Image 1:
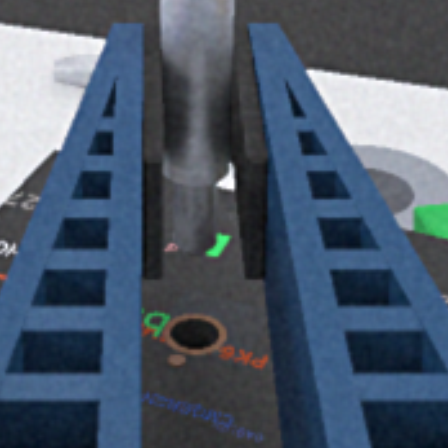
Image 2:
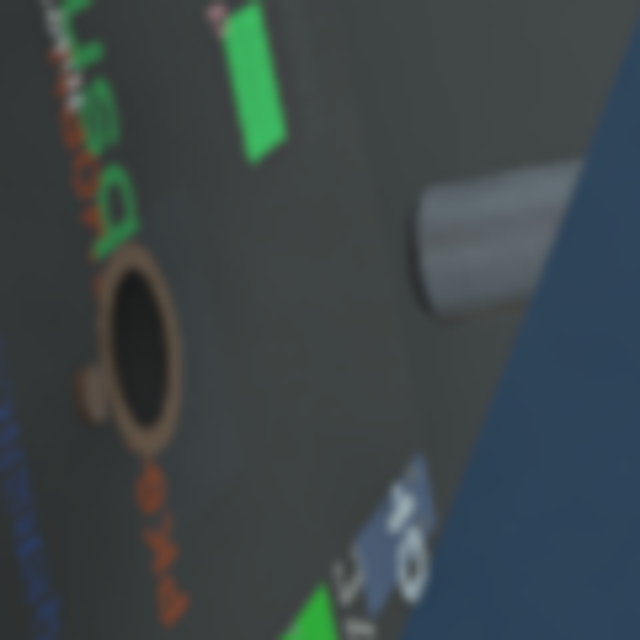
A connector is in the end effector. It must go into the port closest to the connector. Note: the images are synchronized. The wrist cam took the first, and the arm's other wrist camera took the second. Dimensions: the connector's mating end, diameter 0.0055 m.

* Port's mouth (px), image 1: (194, 334)
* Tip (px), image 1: (195, 246)
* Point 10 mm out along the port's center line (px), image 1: (195, 263)
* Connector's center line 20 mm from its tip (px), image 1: (196, 100)
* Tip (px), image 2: (420, 261)
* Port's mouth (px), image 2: (139, 348)
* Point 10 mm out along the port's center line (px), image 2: (390, 303)
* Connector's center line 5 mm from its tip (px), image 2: (545, 238)
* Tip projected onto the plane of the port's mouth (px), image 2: (153, 308)
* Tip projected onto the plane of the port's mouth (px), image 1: (194, 322)

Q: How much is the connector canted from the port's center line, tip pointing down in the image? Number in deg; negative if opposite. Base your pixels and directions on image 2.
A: 0.1

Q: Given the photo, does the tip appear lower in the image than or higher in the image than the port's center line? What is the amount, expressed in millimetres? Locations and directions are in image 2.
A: 1 mm higher

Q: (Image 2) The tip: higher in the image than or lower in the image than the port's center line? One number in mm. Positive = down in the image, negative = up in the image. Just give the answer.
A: -1

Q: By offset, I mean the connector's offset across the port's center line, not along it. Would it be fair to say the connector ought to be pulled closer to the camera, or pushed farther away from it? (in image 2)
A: pulled

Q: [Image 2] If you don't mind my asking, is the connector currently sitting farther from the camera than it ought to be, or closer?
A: farther
